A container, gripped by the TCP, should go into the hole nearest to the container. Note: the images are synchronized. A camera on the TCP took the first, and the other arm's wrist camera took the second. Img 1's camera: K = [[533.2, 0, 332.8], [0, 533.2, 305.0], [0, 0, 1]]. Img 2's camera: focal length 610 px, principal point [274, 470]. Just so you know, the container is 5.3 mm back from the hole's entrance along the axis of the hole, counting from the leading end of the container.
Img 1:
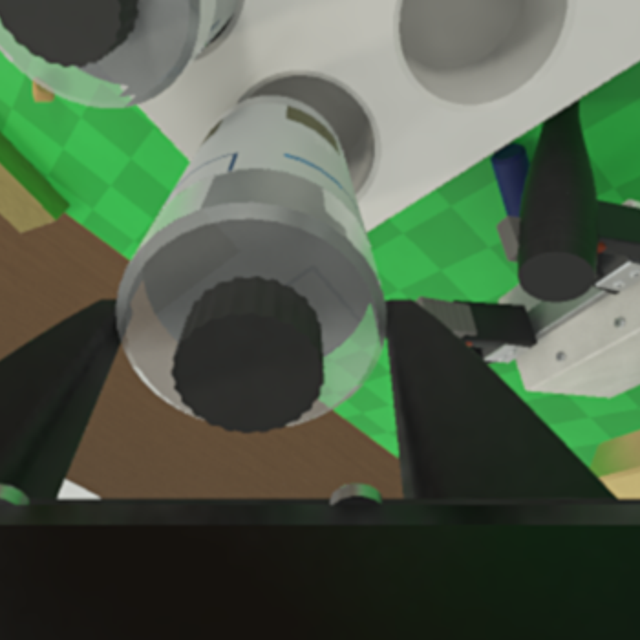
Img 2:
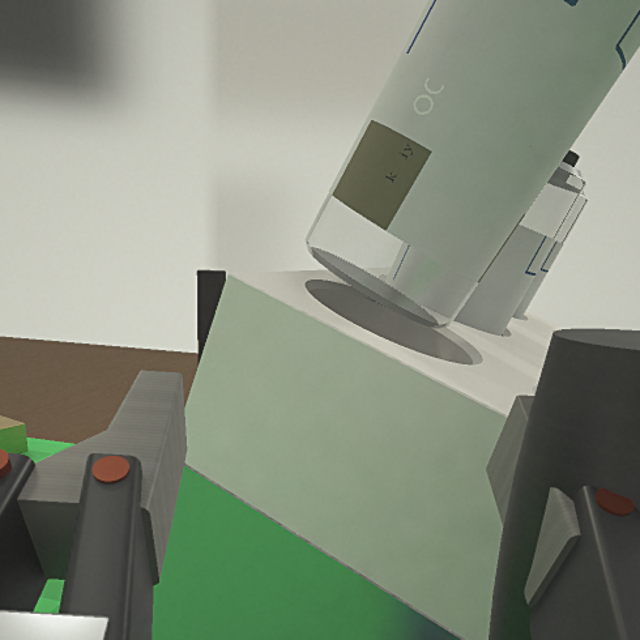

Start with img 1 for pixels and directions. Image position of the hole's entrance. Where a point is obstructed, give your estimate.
[302, 153]
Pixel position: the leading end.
[274, 169]
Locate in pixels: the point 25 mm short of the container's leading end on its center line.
[271, 192]
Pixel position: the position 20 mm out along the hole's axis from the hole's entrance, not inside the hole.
[300, 176]
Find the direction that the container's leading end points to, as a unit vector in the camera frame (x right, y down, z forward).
[-0.06, -0.51, 0.86]
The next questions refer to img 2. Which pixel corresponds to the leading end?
[374, 286]
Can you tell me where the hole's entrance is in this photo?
[394, 319]
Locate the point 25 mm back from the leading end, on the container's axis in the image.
[423, 205]
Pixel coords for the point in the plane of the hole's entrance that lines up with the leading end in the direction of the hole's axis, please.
[366, 303]
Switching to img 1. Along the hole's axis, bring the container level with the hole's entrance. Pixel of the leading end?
[275, 163]
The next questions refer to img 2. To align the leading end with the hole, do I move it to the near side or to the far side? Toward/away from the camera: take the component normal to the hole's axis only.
Near side
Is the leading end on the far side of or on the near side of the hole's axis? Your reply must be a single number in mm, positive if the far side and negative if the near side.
5
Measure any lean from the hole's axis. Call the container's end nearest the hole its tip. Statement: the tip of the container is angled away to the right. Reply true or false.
false
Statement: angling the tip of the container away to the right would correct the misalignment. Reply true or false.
true
